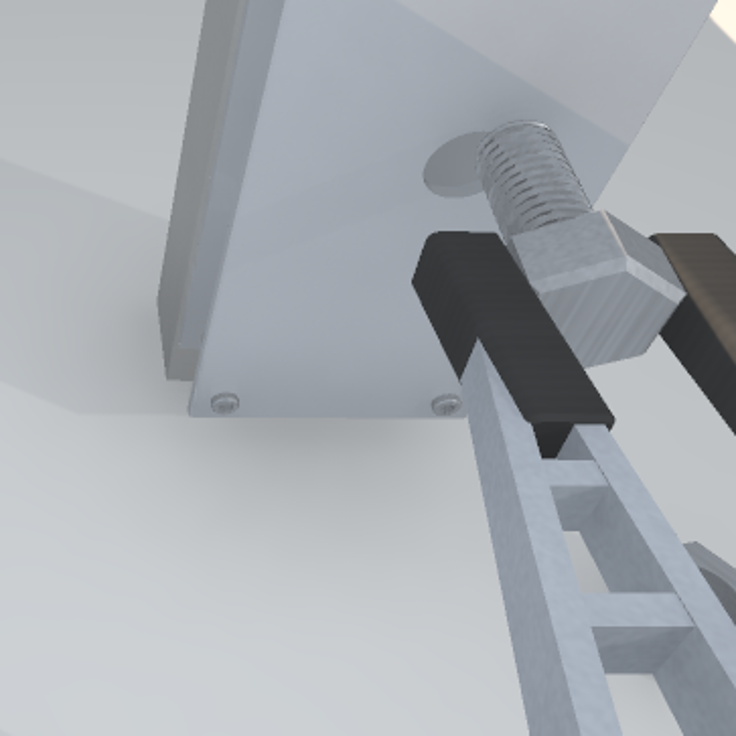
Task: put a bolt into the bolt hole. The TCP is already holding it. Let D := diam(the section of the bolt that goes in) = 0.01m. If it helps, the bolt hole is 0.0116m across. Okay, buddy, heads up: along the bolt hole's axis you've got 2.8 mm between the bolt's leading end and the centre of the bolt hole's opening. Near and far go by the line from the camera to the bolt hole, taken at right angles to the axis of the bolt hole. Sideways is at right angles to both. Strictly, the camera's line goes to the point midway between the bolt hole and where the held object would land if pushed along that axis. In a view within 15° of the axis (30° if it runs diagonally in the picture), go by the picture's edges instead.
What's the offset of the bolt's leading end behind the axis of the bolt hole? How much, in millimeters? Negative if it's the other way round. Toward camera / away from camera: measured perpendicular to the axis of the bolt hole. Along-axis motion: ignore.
-1.9
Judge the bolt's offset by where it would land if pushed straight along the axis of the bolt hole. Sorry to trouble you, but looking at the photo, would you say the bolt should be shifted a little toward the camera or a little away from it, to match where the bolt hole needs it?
away
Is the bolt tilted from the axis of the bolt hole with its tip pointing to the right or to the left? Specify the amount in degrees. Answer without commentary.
right, 3°
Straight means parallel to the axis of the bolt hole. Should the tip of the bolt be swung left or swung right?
It should be swung left.
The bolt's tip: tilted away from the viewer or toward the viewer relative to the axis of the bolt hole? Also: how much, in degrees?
away, 6°
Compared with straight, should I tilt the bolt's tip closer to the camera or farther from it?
Closer to the camera.
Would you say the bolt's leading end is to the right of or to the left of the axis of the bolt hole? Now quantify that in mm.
right, 5.7 mm
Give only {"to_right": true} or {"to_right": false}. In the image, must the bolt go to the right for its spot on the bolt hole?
{"to_right": false}
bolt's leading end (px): (514, 150)
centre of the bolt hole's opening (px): (468, 165)
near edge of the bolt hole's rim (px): (453, 138)
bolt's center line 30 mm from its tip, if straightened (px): (609, 329)
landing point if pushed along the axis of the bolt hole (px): (507, 136)
